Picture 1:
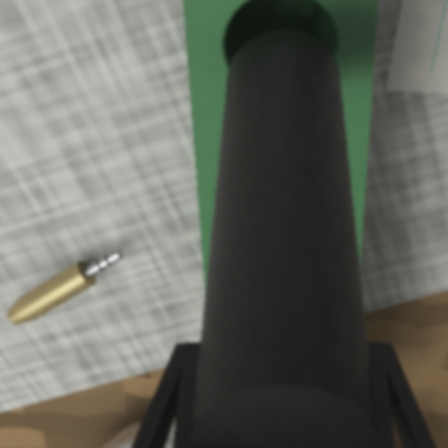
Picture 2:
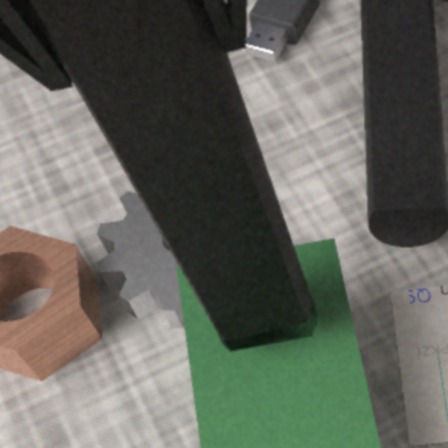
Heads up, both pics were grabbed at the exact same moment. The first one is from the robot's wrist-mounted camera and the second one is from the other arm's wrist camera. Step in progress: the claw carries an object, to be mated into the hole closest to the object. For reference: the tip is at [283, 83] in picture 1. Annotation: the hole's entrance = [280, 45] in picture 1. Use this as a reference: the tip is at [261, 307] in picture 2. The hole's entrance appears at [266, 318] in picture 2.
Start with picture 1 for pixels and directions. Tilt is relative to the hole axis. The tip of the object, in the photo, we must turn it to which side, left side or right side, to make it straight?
left
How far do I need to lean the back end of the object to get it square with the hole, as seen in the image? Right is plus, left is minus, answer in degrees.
4°
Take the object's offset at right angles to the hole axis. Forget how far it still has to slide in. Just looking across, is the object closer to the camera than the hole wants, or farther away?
farther away
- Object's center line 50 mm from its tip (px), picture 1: [283, 211]
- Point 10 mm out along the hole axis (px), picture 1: [283, 64]
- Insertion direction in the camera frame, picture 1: [-0.07, -0.65, 0.76]
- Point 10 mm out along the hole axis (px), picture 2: [260, 299]
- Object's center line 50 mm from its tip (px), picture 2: [206, 185]
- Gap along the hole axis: 12.0 mm
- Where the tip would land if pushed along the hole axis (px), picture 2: [268, 330]
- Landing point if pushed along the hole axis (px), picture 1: [280, 60]
